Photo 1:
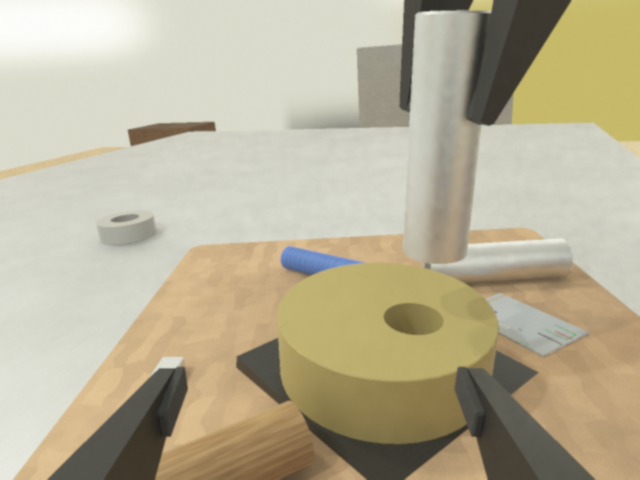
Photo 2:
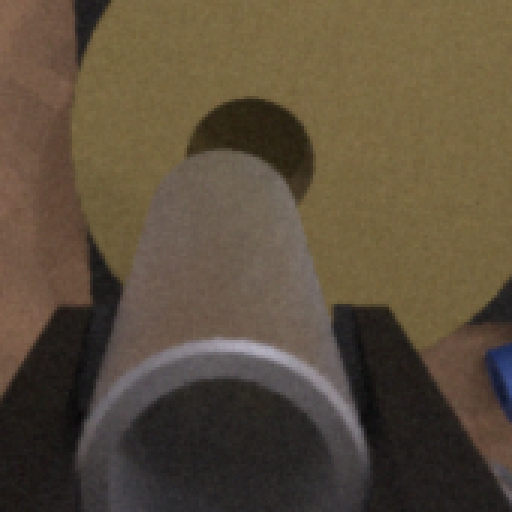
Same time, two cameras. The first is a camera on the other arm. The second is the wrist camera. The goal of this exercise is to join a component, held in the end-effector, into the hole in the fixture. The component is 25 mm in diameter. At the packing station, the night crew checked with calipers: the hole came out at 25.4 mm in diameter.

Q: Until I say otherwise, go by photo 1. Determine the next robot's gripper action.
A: Shift the component 6.4 mm left and 0.6 mm away from the camera. Then guide it straight in.
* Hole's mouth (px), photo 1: (413, 318)
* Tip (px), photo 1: (434, 250)
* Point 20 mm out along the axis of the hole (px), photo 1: (416, 276)
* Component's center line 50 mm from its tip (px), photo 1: (445, 122)
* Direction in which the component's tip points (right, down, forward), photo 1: [0.02, 0.92, 0.40]
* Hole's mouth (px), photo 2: (249, 162)
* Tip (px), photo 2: (222, 224)
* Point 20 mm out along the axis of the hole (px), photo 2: (252, 185)
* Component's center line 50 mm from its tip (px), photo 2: (222, 333)
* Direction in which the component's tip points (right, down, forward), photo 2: [0.00, -0.07, 1.00]
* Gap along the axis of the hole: 32.8 mm
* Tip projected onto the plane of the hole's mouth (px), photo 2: (222, 181)
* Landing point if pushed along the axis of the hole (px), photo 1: (428, 320)
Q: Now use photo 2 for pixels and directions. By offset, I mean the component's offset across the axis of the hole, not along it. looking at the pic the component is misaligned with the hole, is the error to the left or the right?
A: to the left
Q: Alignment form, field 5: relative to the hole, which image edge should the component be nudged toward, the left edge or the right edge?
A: Right edge
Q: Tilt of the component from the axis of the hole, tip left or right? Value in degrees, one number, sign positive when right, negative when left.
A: 0.0
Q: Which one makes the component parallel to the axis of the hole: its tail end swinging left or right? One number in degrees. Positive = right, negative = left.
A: 0.0
